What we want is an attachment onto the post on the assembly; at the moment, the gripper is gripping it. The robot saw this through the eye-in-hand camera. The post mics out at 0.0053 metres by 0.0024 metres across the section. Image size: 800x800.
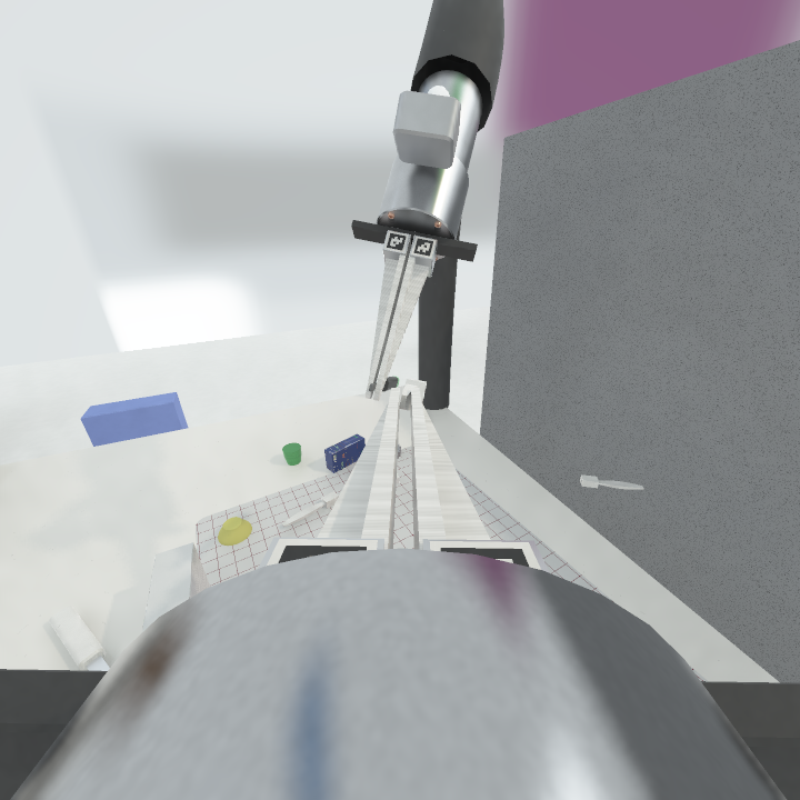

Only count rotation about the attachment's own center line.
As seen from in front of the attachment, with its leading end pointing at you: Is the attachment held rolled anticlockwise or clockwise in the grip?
Anticlockwise

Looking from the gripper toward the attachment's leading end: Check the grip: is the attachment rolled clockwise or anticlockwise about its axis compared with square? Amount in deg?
Clockwise, 11.5°
